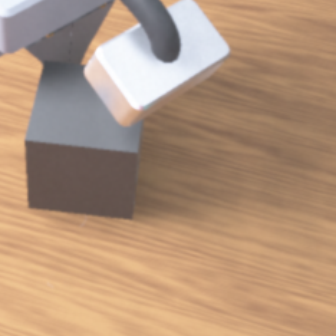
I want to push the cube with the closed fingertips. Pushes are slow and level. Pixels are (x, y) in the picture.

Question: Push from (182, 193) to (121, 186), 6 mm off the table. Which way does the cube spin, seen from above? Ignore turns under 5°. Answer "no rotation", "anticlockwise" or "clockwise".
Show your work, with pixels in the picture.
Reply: In the picture, it goes mostly left.
The center of mass is at (88, 139). Projected to the push's height, it's at (87, 165).
The push's line passes below the center of mass.
Pushing left, below the center of mass, turns it clockwise.
Answer: clockwise
